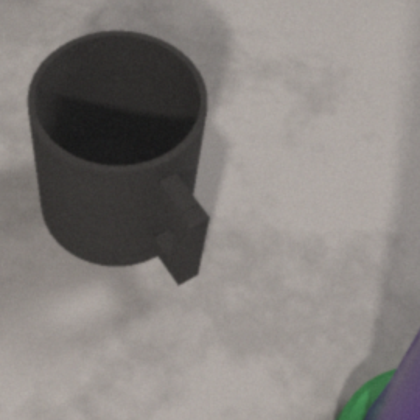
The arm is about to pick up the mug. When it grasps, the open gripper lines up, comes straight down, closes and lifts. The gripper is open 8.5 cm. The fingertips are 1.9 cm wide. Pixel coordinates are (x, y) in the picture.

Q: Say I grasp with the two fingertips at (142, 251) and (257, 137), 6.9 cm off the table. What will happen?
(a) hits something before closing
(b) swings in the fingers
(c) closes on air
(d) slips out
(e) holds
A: e
